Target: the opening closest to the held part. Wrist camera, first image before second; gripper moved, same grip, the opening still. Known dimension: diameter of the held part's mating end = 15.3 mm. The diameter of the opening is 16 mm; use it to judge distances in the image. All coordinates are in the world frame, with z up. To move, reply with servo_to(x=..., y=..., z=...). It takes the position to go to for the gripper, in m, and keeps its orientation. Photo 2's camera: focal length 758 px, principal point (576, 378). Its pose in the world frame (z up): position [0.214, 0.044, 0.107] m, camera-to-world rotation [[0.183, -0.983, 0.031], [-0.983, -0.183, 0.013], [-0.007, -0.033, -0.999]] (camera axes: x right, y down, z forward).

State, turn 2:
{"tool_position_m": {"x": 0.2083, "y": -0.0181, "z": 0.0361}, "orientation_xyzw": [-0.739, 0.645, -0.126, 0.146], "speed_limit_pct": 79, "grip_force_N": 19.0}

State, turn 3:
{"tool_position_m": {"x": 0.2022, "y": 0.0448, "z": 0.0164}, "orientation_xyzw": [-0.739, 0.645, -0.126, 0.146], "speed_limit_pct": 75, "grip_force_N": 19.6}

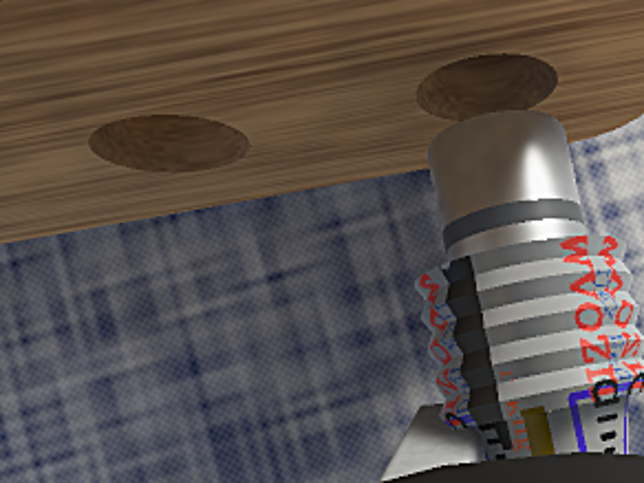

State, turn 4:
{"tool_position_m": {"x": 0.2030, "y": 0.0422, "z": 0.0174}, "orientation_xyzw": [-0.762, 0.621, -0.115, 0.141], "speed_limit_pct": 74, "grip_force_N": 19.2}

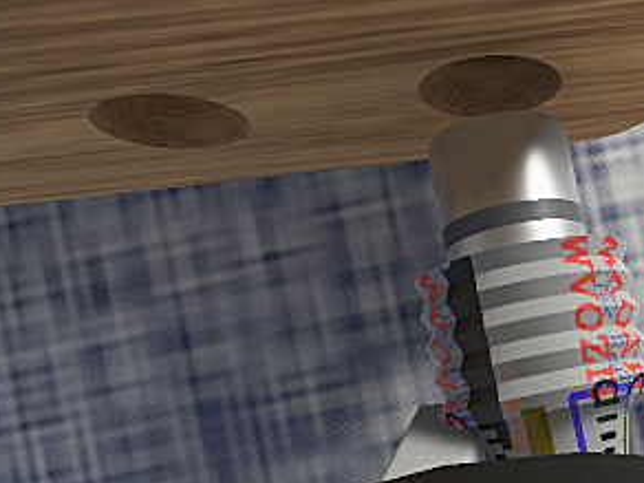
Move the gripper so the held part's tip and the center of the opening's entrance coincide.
servo_to(x=0.2090, y=0.0440, z=0.0158)
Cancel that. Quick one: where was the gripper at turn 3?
{"x": 0.2022, "y": 0.0448, "z": 0.0164}
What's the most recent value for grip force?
19.2 N
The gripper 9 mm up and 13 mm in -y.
servo_to(x=0.2030, y=0.0292, z=0.0264)
